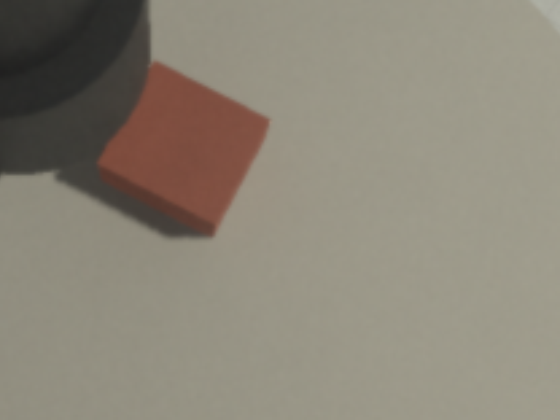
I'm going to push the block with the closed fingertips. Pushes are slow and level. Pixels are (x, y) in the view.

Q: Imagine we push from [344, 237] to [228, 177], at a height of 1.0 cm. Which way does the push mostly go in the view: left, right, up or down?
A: left

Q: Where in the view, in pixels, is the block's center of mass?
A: [184, 150]

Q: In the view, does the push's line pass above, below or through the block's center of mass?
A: Through it

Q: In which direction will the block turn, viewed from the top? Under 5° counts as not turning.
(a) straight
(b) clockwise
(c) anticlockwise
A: a
